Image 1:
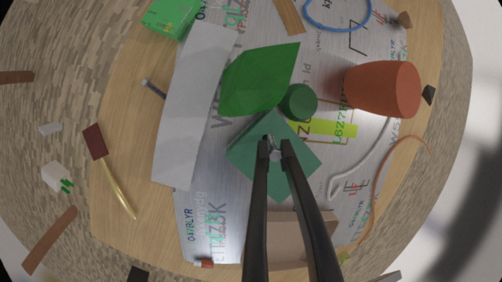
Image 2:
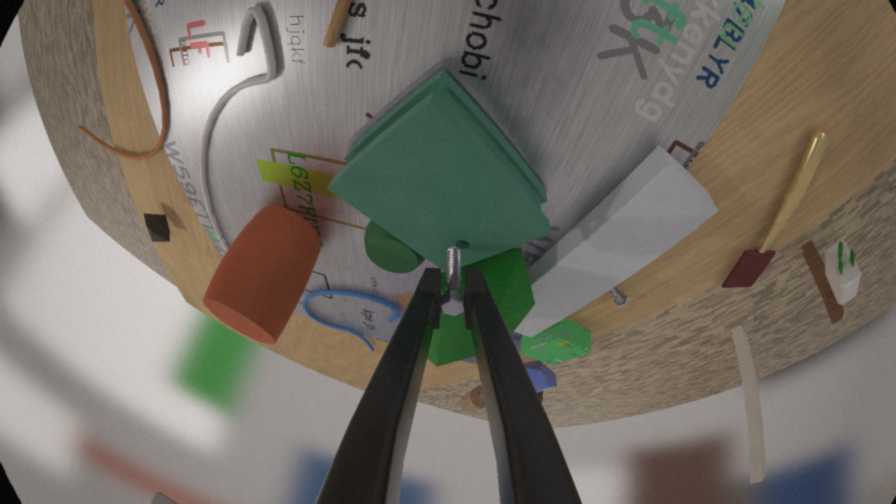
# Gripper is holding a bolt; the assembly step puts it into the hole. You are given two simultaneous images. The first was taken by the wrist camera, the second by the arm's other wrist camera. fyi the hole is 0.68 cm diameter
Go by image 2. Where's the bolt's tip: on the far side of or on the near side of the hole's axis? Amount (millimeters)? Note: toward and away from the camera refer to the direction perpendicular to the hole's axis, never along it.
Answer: 1.5 mm to the far side
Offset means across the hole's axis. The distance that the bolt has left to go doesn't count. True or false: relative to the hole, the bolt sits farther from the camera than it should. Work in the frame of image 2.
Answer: True
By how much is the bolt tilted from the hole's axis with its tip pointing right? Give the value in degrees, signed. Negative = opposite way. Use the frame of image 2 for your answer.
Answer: -5
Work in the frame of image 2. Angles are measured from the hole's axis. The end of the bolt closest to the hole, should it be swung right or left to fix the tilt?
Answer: It should be swung right.
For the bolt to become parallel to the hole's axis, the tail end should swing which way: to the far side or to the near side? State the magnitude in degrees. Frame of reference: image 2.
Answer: 14° to the far side
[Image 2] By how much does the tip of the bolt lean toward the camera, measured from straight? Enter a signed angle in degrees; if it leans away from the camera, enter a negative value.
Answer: -14°
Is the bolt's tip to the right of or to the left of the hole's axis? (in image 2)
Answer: left
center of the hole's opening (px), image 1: (265,138)
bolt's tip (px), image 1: (270,137)
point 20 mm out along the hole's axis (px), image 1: (270,142)
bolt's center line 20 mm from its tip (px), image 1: (273,147)
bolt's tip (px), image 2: (453,251)
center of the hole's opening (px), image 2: (462,244)
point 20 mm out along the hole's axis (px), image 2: (457,282)
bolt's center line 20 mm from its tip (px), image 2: (453,283)
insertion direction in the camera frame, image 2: [0.11, -0.82, 0.57]
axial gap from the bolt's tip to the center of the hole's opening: 3.4 mm
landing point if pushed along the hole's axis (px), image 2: (454,245)
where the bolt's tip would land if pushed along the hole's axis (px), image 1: (269,136)
